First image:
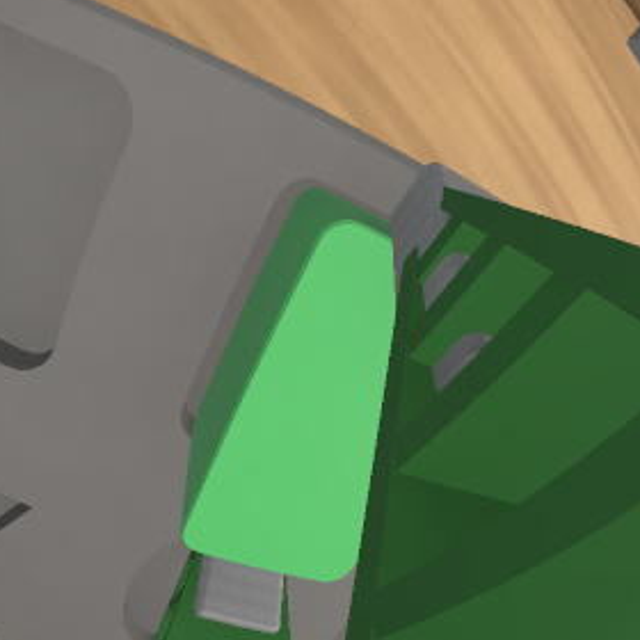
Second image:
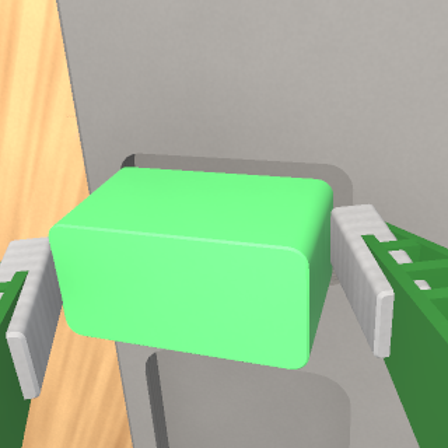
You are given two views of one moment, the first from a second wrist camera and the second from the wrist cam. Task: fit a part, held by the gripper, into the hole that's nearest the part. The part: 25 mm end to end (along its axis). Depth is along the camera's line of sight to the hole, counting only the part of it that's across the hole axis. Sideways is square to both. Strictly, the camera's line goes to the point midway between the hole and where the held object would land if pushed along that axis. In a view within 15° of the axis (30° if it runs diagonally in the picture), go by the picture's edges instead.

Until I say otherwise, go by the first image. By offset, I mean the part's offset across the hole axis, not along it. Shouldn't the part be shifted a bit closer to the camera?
No

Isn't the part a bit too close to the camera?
Yes

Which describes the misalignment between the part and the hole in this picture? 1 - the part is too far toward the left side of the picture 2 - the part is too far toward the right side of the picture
2

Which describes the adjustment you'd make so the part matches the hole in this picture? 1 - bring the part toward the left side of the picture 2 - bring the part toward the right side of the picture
1

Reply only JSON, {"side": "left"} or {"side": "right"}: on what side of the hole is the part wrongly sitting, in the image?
{"side": "right"}
